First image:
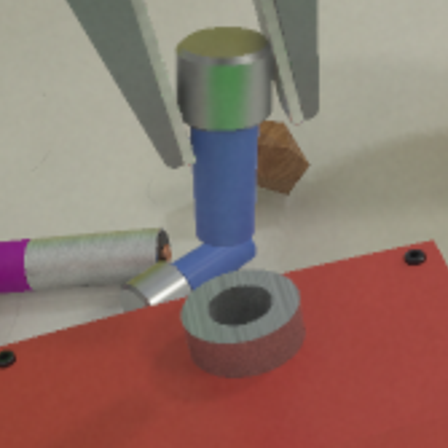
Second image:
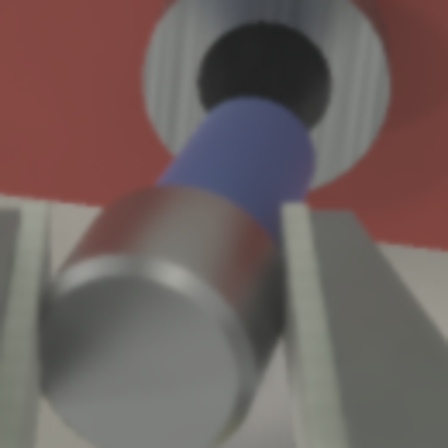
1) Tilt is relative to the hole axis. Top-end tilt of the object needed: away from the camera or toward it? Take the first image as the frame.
The top end needs tilting 1.5° toward the camera.
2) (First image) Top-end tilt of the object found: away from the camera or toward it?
The top end is tilted 1.5° away from the camera.
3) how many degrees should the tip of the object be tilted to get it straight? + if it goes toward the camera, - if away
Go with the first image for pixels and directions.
-1.5°
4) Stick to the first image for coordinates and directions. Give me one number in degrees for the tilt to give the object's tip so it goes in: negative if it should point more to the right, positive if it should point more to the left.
-8.6°
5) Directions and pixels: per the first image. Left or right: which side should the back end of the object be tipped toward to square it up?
Left
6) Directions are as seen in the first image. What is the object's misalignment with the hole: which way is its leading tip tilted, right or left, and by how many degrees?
Left, 8.6 degrees
